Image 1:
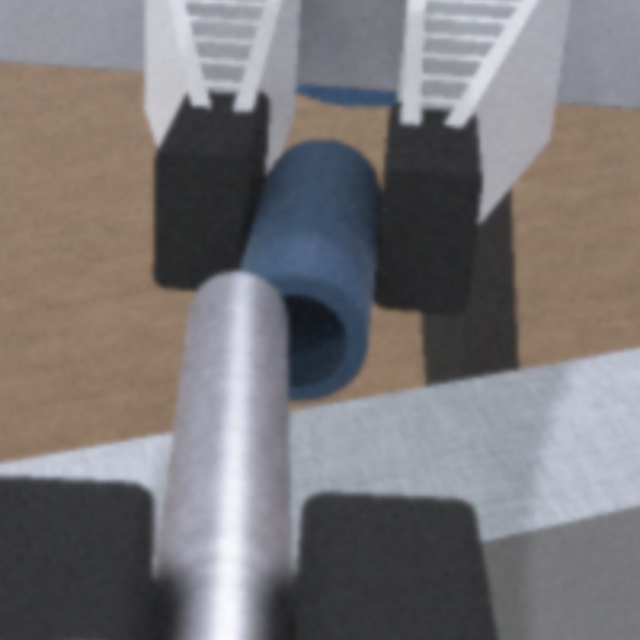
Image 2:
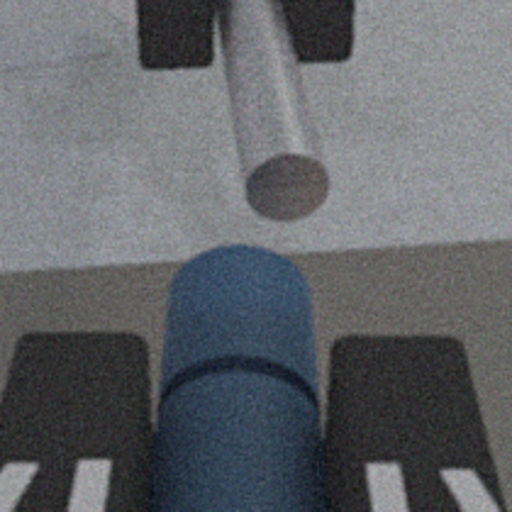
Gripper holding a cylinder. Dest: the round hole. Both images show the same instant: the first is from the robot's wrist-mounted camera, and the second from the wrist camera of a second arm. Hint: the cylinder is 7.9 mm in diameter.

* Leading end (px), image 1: (237, 317)
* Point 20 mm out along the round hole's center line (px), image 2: (240, 177)
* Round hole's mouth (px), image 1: (295, 341)
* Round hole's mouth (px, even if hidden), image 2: (239, 299)
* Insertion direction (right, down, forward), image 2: [-0.03, 0.53, -0.84]
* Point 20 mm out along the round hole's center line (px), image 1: (272, 466)
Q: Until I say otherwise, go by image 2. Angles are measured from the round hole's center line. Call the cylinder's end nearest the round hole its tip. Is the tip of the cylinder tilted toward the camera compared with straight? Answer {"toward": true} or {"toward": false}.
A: {"toward": false}
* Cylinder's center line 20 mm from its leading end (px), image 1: (231, 437)
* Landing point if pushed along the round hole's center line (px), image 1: (249, 272)
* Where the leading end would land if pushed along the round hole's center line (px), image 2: (291, 243)
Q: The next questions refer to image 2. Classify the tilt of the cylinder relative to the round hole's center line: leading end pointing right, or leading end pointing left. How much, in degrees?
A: 6 degrees right
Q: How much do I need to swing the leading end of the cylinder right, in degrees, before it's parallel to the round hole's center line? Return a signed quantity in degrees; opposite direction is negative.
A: -6
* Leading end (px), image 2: (287, 188)
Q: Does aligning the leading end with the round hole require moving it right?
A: No
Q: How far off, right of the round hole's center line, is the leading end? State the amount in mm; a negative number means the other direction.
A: 5
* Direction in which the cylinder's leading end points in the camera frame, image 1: [0.03, -0.39, 0.92]
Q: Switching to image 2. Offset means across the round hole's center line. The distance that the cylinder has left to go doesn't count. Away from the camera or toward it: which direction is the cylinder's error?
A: Toward the camera.
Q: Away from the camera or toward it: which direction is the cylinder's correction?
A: Away from the camera.
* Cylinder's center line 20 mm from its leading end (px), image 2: (262, 77)
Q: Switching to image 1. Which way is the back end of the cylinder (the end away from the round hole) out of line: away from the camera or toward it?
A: Toward it
